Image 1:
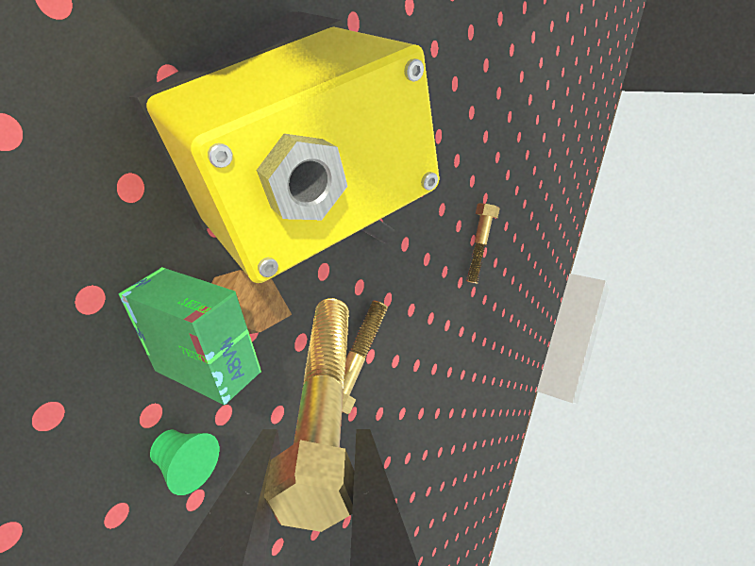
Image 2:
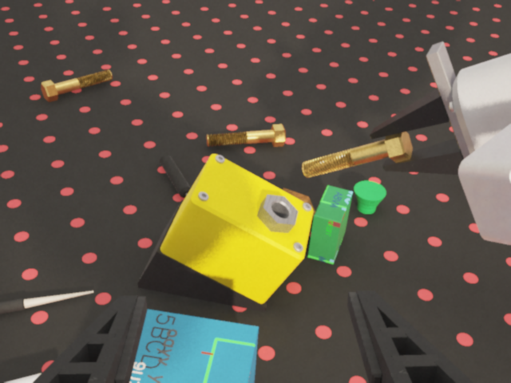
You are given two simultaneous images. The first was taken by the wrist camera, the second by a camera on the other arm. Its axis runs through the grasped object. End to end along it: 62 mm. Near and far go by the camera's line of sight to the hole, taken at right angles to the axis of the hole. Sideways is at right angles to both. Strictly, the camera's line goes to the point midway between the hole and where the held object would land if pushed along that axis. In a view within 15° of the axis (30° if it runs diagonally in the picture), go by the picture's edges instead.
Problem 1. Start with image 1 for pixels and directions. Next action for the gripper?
Tilt the grasped object's rear end 25° toward the top of the picture and 22° to the far side, pivoting on its tip. Shift the grasped object 22.0 mm toward the top of the picture and 31.5 mm to the near side. Then guide it straight in.
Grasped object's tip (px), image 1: [332, 311]
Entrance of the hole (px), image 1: [310, 183]
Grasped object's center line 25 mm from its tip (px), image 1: [325, 370]
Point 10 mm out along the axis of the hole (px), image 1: [329, 196]
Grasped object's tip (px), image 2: [306, 169]
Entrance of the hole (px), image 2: [281, 209]
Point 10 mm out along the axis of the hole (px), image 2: [290, 197]
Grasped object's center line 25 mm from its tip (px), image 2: [343, 159]
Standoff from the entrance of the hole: 4.6 mm
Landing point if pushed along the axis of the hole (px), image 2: [302, 174]
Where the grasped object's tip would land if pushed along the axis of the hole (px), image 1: [324, 303]

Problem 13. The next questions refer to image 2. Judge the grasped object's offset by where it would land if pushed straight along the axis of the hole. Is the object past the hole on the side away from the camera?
Yes

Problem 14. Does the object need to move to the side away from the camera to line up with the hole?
No
